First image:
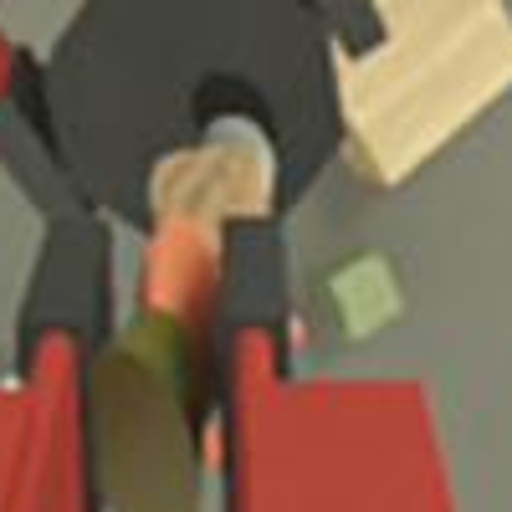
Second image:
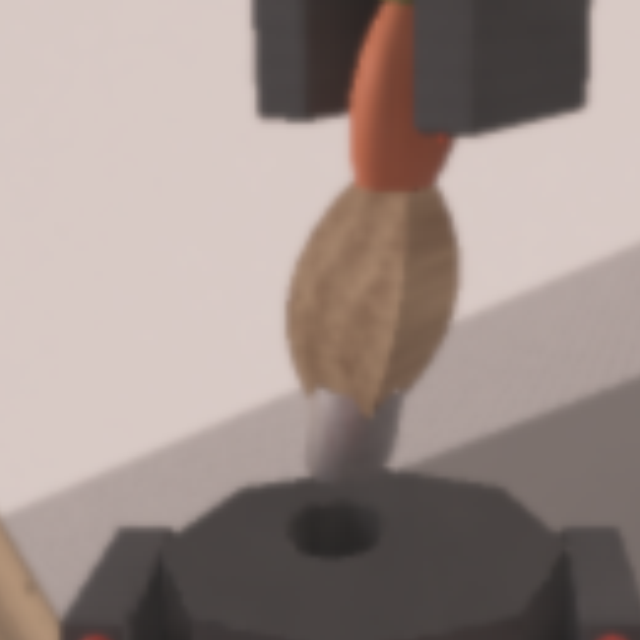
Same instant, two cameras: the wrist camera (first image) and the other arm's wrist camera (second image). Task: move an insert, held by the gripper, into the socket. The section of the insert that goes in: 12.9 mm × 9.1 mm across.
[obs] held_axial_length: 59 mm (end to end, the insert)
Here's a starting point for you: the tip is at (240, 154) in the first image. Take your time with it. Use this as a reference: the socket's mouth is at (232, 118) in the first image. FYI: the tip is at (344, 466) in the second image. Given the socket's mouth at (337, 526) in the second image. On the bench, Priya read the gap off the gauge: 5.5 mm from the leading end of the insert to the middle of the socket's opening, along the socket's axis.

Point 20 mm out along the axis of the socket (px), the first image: (232, 174)
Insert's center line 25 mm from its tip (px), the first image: (207, 254)
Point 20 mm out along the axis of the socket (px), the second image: (332, 342)
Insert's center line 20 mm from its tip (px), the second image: (378, 285)
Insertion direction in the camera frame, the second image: [0.00, 0.96, 0.29]
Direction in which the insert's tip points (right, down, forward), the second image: [-0.19, 0.94, 0.28]
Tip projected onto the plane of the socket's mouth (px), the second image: (345, 514)
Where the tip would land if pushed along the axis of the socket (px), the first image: (239, 139)

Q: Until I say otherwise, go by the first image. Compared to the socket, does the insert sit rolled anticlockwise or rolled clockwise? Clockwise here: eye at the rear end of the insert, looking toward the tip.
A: Clockwise

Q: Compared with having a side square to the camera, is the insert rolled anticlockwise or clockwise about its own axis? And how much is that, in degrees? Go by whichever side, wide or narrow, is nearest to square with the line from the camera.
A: Anticlockwise, 26.9°

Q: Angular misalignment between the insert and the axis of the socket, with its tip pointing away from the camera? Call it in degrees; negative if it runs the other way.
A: -5.9

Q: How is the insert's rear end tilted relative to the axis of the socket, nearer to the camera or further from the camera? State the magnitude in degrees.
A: Further, 5.9°

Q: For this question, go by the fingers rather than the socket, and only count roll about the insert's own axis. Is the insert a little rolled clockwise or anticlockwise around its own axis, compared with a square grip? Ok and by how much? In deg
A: Anticlockwise, 9.8°

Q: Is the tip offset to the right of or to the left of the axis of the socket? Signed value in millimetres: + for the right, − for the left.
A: 1

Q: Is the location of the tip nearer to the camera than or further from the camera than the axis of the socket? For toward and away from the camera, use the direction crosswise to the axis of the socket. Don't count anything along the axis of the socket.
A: Further

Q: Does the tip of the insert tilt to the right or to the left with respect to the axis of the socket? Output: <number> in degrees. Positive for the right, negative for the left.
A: 9.3

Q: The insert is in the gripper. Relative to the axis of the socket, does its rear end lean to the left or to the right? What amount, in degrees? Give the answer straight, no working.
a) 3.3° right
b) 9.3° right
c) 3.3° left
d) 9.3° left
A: d
